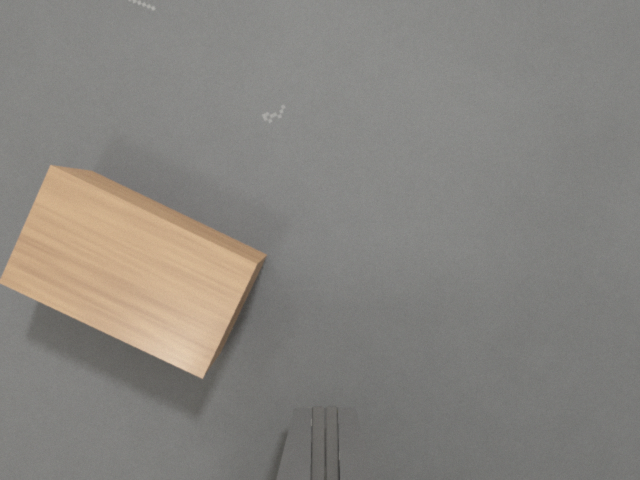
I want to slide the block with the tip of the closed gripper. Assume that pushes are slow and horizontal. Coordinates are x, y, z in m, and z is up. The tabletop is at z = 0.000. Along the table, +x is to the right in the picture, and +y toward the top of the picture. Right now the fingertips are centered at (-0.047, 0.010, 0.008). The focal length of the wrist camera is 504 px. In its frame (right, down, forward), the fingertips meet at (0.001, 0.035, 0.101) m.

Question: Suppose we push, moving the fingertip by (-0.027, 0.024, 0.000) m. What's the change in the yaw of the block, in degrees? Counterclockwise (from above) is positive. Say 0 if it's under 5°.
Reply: 0

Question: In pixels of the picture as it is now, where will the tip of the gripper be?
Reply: (187, 298)

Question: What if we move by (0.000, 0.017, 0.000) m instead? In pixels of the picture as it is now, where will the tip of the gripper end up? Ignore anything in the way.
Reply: (324, 334)

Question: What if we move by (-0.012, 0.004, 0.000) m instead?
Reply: (265, 396)
